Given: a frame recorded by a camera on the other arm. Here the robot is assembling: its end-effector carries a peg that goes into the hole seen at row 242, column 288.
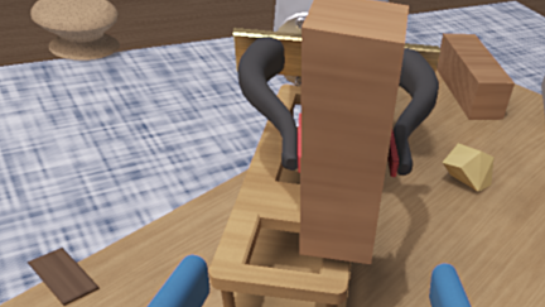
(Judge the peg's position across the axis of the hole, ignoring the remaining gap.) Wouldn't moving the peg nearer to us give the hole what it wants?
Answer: No

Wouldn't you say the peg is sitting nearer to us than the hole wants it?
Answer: Yes

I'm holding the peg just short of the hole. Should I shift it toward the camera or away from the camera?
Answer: I should shift it away from the camera.

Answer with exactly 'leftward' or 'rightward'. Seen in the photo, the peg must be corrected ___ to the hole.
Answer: leftward

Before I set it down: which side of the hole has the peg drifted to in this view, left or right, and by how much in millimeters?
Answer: Right, 21.1 millimeters

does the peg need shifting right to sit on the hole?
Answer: no

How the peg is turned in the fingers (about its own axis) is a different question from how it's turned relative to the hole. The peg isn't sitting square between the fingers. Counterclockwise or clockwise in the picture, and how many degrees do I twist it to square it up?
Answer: Counterclockwise, 10°

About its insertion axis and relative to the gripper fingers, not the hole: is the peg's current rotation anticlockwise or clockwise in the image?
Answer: clockwise
